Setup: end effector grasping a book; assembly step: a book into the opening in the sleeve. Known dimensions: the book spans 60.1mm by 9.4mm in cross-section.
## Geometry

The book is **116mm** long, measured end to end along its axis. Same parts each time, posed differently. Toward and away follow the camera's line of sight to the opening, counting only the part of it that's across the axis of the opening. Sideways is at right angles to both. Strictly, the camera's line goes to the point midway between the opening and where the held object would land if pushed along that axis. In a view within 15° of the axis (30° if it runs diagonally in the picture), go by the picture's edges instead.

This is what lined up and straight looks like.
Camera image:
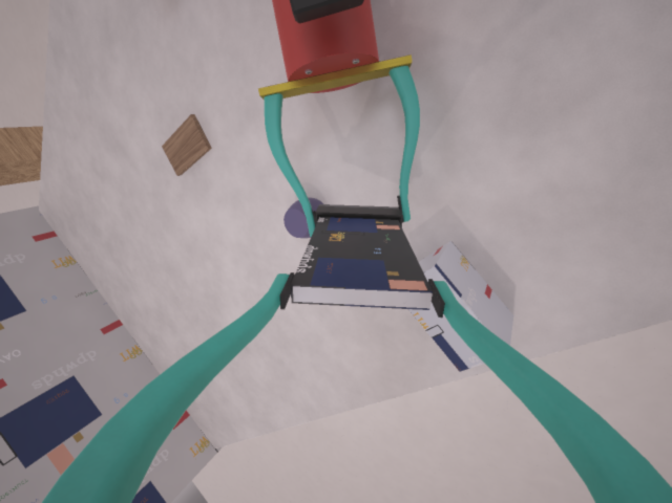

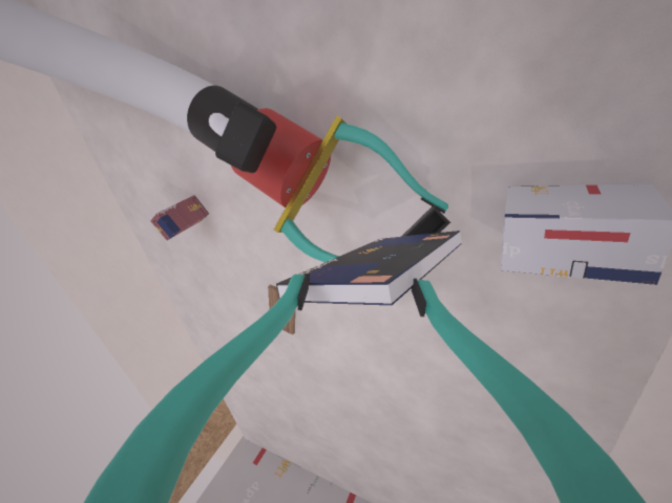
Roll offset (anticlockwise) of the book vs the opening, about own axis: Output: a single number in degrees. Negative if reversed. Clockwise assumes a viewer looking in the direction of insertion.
-36
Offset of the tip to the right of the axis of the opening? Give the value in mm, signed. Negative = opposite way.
+5.1
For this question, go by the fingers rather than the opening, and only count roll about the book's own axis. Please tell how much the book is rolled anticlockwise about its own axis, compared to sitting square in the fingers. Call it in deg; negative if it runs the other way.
+15
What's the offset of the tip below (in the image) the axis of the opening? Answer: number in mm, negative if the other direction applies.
-5.8
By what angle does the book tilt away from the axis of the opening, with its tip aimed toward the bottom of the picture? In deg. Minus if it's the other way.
-5
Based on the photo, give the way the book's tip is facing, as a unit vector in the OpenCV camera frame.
[0.55, -0.22, 0.80]

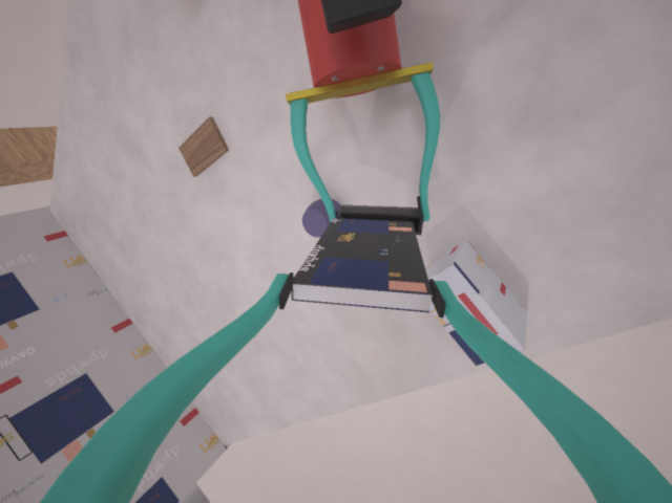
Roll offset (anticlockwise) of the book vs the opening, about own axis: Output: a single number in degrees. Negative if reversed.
+1
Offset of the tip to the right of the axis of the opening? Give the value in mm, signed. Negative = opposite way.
-7.1
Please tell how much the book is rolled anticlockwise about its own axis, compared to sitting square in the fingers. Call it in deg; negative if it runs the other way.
+1
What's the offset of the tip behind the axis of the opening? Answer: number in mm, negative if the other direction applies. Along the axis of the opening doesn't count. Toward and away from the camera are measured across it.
-3.7
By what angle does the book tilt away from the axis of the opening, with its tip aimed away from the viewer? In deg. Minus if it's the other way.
+2
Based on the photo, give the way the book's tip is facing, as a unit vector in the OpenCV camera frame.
[0.15, -0.34, 0.93]

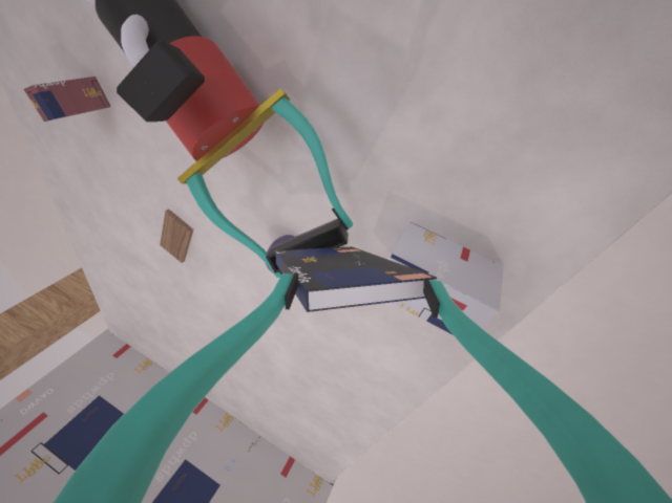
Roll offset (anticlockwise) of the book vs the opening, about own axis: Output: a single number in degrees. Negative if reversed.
-25
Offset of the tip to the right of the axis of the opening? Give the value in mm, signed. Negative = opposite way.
+8.0
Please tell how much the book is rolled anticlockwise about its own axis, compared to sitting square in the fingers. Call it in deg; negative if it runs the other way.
+3
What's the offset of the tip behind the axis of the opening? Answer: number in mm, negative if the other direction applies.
-5.1
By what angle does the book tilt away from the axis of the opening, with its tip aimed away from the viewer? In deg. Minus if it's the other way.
+19
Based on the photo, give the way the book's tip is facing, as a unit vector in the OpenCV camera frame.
[-0.29, -0.13, 0.95]
